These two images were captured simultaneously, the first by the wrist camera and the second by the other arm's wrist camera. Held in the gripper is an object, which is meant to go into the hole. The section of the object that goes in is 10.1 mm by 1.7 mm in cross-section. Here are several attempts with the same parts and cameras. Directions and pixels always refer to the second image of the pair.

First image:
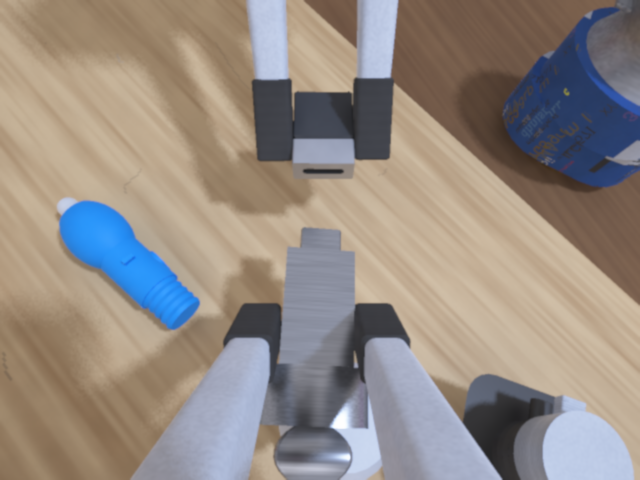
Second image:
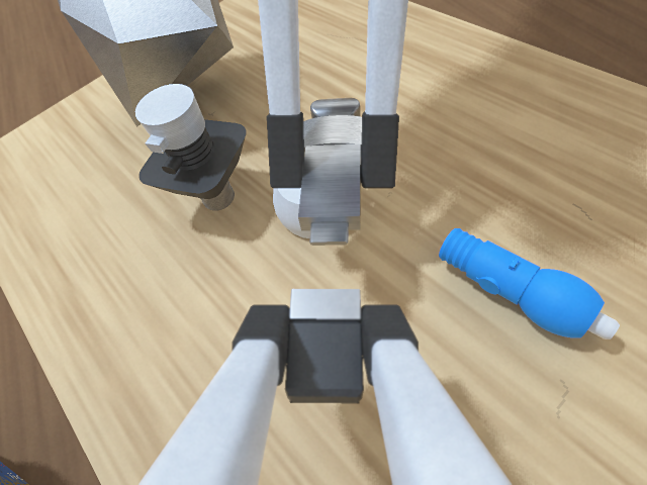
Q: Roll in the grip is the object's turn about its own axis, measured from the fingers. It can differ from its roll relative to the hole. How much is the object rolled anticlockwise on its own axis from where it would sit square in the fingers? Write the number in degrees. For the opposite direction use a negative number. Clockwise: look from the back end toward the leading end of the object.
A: -5
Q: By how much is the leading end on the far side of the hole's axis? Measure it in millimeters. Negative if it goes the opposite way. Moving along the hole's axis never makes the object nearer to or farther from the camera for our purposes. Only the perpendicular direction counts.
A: 1.3
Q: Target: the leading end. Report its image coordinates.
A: (328, 243)

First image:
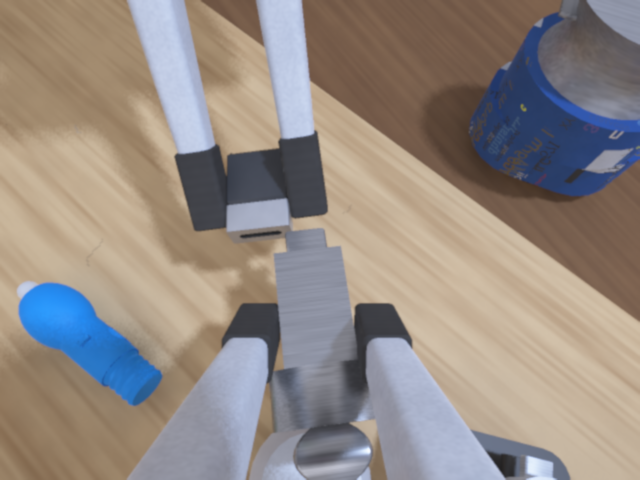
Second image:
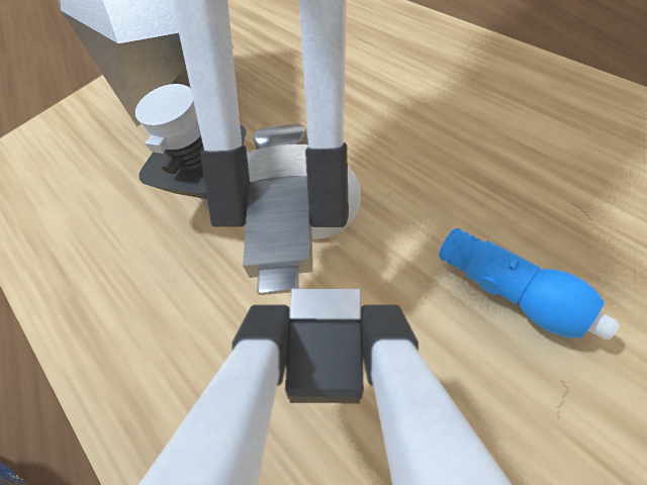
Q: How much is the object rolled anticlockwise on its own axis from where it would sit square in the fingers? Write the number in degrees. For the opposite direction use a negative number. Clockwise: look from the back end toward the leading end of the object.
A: 0
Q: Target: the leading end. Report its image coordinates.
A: (277, 292)

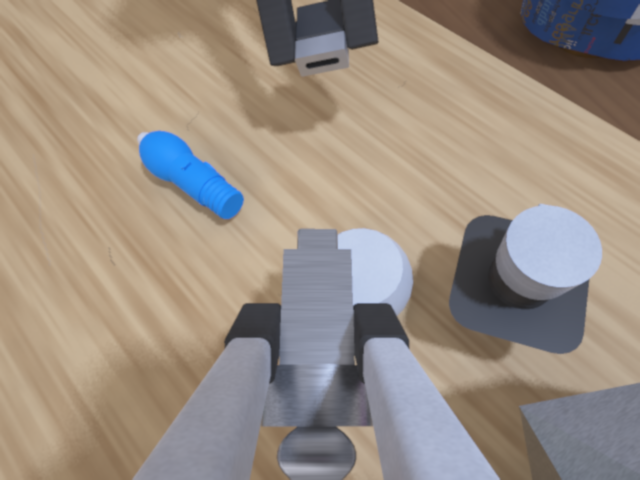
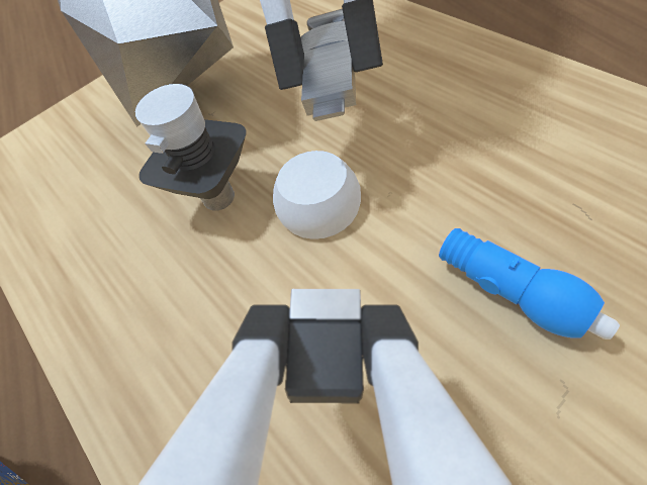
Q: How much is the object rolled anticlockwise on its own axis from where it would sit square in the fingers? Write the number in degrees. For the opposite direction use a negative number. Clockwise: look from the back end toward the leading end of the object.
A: 0
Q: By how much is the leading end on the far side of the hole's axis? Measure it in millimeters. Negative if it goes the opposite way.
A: -3.7
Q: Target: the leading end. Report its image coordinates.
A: (328, 116)
